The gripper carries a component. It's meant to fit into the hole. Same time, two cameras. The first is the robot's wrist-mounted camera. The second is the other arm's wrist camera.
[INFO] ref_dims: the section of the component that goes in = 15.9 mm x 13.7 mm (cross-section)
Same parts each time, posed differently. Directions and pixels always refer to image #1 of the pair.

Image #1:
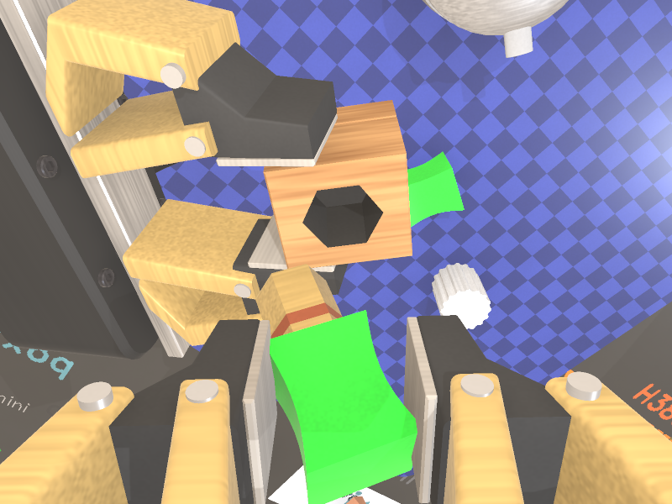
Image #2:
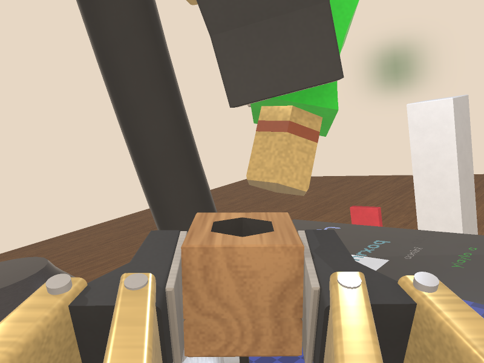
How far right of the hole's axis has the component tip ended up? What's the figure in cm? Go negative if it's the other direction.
-1.16
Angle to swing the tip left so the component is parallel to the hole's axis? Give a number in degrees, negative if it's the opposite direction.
-19
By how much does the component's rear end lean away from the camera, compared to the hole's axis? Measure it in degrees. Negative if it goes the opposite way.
+10

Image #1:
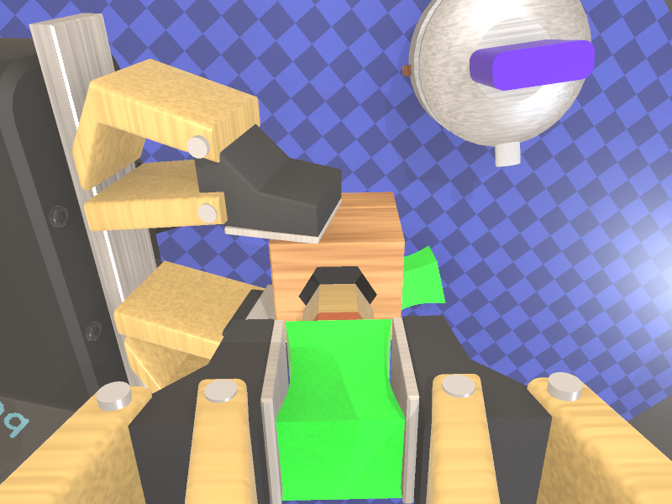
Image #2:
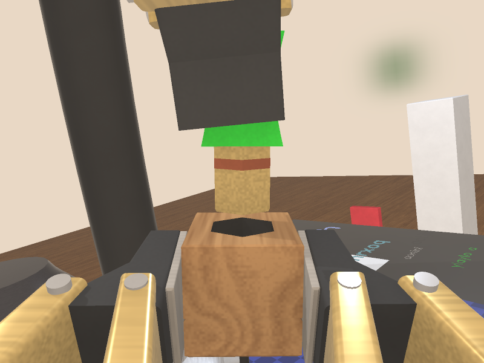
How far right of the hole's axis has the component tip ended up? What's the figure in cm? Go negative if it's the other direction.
0.00
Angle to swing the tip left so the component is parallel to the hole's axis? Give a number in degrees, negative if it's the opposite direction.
0
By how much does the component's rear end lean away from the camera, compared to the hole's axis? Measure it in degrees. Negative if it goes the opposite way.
0

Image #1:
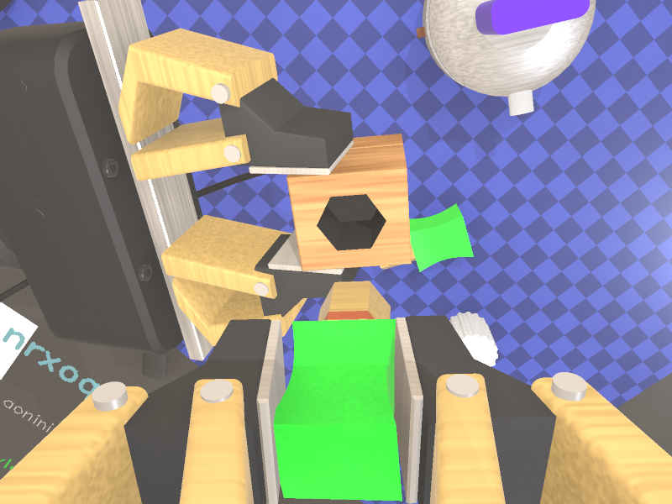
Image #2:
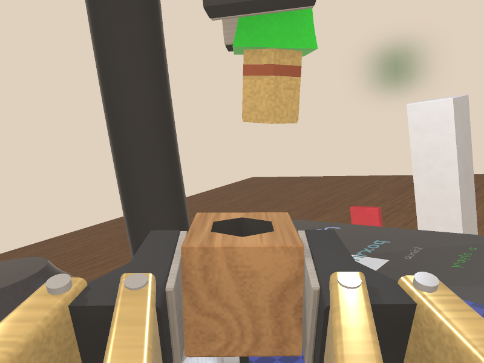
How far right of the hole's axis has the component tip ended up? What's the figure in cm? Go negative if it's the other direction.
+0.20
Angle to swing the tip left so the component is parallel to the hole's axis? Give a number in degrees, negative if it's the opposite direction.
+3
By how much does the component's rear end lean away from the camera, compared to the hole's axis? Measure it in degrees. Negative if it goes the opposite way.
+2

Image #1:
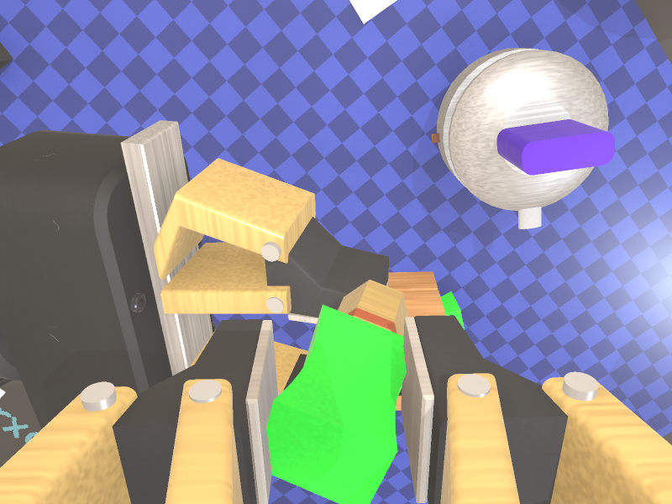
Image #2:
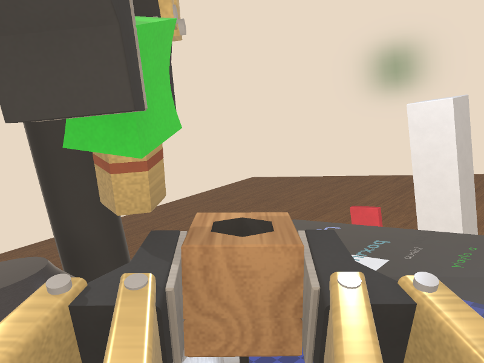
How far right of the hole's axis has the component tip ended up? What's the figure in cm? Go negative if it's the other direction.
-0.05
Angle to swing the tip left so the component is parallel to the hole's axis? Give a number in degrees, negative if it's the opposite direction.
+17

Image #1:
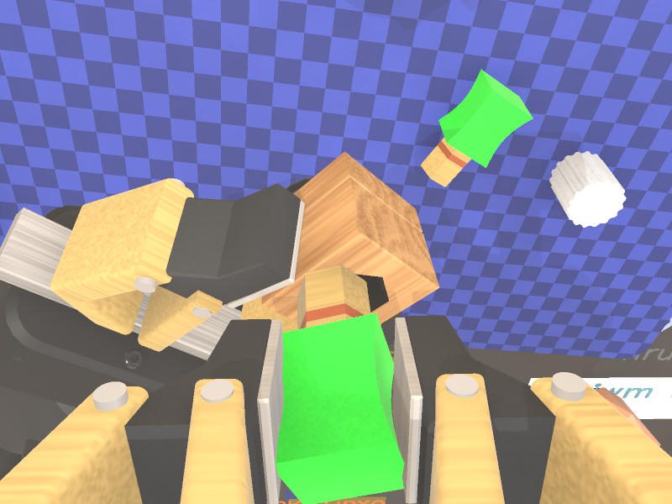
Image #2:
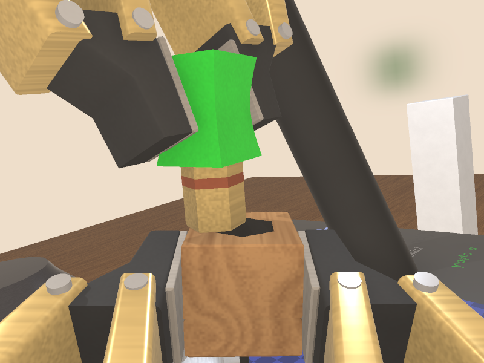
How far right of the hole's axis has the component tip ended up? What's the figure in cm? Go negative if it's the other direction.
-0.43
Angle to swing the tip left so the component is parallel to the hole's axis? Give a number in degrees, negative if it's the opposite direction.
+2
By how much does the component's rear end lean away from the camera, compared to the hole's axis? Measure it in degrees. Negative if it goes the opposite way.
-2

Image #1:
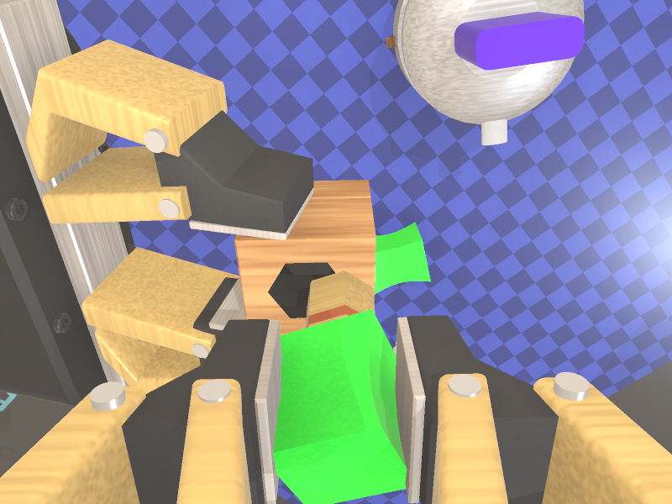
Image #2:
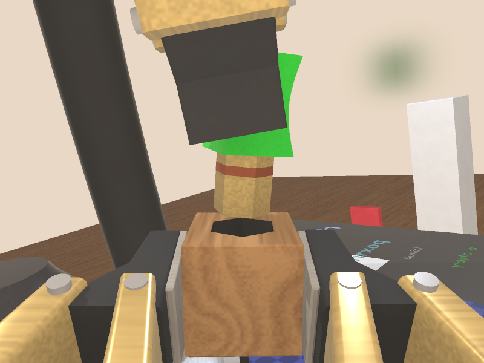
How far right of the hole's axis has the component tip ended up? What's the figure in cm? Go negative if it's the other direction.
+0.71
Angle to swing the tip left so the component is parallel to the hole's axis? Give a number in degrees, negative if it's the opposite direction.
0
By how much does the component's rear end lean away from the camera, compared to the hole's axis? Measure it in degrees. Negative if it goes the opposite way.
+4
